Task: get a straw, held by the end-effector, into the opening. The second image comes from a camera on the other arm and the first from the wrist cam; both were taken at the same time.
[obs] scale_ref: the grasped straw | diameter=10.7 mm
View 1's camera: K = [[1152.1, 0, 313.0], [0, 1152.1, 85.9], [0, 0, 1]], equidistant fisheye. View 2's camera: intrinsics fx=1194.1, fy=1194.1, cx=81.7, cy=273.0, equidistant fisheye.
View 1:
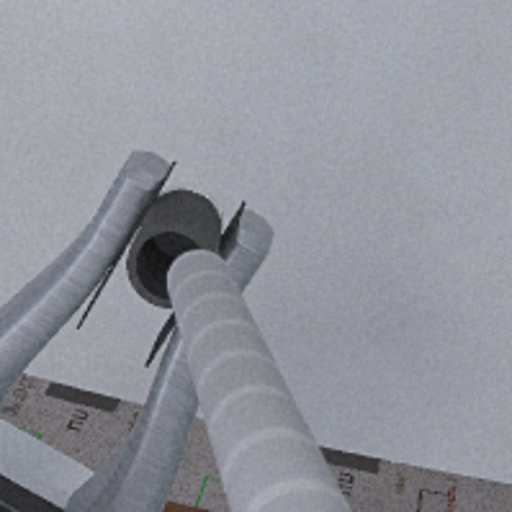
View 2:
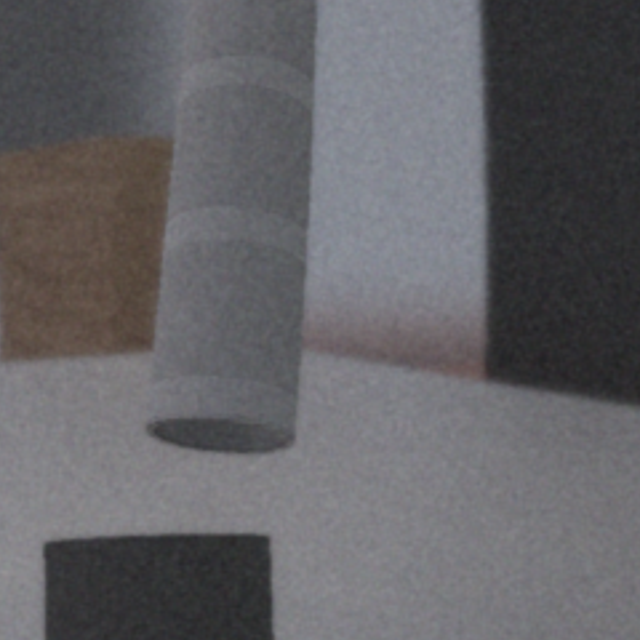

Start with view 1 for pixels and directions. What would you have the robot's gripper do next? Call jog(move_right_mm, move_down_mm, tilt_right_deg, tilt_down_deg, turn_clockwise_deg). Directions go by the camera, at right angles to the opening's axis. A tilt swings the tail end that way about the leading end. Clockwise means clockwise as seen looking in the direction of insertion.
jog(-5.3, -0.7, -9, -1, 0)
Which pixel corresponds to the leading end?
[199, 281]
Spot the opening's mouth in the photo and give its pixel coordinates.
[170, 266]
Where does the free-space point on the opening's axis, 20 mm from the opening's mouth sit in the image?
[160, 297]
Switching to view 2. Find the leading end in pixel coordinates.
[219, 437]
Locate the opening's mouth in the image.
[156, 541]
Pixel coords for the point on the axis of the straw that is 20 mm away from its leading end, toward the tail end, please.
[240, 180]
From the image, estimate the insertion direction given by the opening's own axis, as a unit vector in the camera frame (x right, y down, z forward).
[0.02, 0.96, -0.28]
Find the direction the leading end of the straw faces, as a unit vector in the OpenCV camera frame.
[-0.12, 0.93, -0.35]
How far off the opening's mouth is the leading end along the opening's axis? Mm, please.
7.4 mm
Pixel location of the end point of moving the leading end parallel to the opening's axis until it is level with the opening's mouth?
[223, 541]
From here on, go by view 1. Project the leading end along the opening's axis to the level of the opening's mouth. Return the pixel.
[201, 269]
